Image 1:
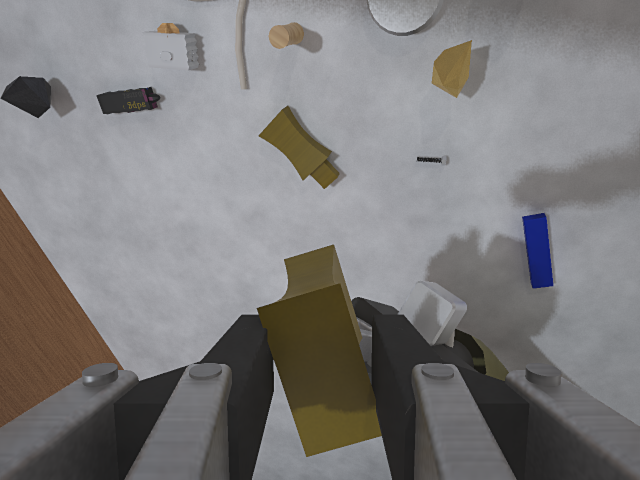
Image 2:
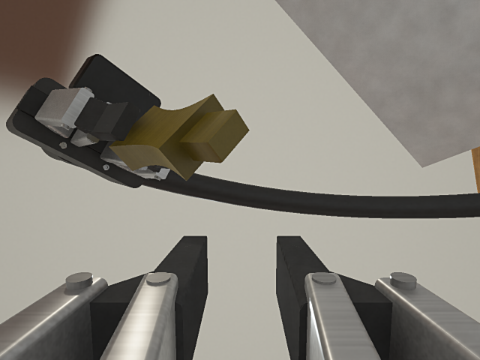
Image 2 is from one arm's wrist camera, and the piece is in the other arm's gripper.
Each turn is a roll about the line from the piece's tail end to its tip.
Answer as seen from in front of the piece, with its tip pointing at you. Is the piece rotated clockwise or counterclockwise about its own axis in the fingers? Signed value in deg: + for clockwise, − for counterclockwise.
17
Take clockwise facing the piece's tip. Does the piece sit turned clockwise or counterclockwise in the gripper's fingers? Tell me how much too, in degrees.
17° clockwise
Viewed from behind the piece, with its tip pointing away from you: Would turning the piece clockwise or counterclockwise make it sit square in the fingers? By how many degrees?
17° clockwise
